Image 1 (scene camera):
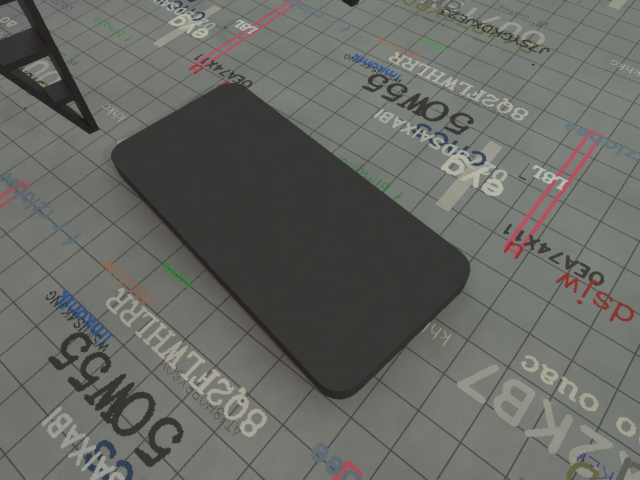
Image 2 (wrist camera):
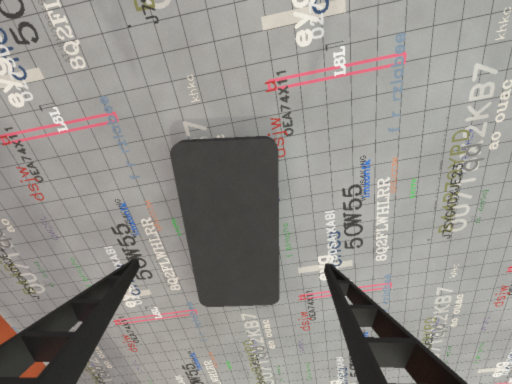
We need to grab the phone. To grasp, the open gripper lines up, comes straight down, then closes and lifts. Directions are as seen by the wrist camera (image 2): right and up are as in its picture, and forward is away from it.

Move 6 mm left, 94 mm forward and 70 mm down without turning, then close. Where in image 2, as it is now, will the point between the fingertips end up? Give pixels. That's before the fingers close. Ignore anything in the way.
(236, 308)

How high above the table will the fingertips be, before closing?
6 mm

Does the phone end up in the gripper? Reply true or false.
false

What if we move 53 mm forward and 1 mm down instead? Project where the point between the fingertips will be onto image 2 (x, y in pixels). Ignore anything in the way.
(239, 245)

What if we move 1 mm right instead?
(234, 265)

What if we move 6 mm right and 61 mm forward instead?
(247, 241)

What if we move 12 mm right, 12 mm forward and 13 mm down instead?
(254, 281)
